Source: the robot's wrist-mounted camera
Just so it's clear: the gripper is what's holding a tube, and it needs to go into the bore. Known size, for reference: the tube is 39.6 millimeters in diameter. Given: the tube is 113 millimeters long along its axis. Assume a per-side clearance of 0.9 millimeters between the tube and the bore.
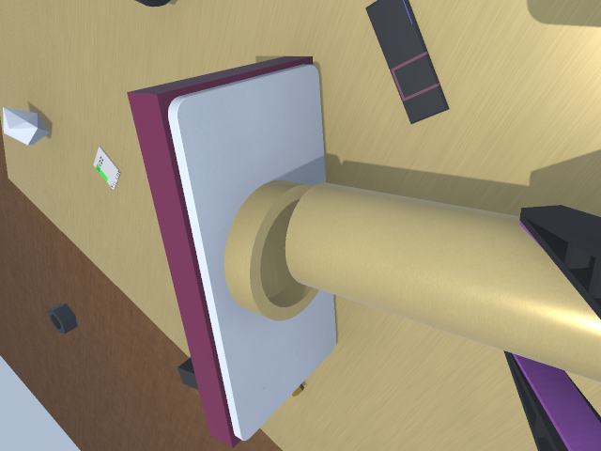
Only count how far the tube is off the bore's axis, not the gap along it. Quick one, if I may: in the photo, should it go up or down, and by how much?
Down, 9.1 mm
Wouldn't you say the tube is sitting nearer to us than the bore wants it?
No
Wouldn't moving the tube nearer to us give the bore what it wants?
Yes
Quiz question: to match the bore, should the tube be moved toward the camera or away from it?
Toward it
